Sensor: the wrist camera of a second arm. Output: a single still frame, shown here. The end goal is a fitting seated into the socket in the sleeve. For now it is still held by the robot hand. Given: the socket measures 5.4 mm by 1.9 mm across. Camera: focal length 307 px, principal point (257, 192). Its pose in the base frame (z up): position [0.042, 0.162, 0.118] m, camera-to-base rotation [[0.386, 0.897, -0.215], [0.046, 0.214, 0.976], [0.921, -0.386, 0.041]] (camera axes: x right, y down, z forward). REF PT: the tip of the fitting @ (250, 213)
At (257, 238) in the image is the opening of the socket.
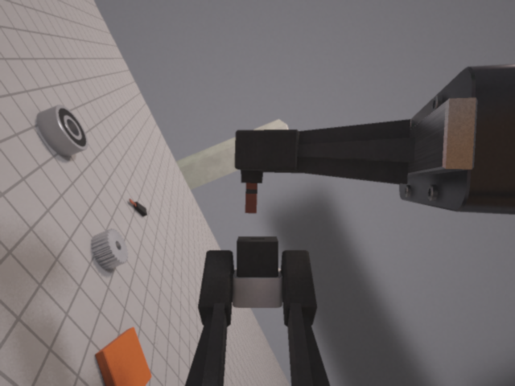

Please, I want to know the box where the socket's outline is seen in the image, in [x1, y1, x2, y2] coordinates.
[250, 238, 264, 239]
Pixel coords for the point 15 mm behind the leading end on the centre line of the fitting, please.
(252, 176)
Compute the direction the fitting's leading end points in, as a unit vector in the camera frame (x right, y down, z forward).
[-0.03, 1.00, 0.03]
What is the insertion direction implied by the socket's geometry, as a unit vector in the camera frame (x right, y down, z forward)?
[0.00, 1.00, 0.03]
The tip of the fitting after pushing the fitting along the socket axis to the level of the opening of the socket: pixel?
(250, 236)
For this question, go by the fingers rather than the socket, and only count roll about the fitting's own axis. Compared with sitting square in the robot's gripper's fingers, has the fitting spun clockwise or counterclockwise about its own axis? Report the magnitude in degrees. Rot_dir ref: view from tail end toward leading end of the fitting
Hard to tell from this view: probably between 5.0° clockwise and 35.0° counterclockwise. A closer look or another angle would help.
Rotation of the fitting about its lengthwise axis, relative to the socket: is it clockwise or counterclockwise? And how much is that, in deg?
Unclear from this view: probably between 17.0° clockwise and 22.0° counterclockwise. A closer look or another angle would help.
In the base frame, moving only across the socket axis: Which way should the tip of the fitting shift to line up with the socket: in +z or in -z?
+z
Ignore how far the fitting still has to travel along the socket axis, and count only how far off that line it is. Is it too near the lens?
No
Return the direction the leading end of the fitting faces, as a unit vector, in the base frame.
[0.88, 0.24, -0.42]
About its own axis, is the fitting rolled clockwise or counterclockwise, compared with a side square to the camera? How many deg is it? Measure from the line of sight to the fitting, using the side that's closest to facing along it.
Hard to tell from this view: somewhere between 19.0° clockwise and 21.0° counterclockwise. A closer look or another angle would help.
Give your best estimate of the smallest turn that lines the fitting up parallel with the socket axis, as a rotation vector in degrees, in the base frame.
[0, -2, 0]
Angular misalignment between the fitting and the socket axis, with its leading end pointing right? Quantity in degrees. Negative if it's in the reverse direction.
-2.0
